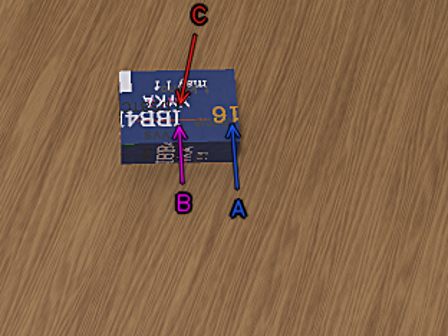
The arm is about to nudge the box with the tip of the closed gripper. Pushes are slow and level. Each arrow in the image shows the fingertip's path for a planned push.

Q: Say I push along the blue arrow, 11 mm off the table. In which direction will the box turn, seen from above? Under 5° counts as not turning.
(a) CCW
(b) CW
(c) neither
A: a
